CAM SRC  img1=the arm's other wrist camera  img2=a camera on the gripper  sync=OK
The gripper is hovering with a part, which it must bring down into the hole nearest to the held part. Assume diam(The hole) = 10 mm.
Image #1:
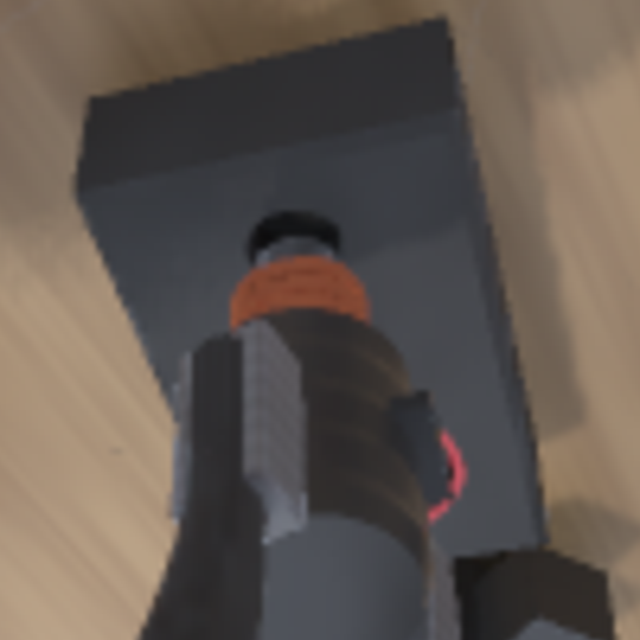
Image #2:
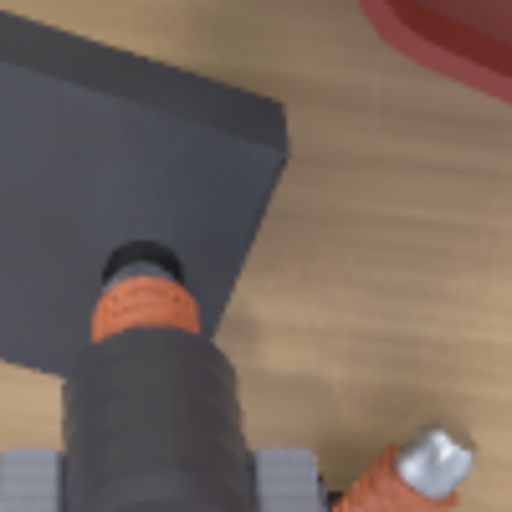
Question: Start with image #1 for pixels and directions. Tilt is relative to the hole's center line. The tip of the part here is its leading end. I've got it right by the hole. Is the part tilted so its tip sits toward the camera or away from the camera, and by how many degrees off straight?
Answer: Tip away from the camera, 7°
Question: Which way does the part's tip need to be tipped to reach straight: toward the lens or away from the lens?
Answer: Toward the lens, by 7°.
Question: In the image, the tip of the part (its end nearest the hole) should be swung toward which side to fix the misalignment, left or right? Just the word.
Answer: right
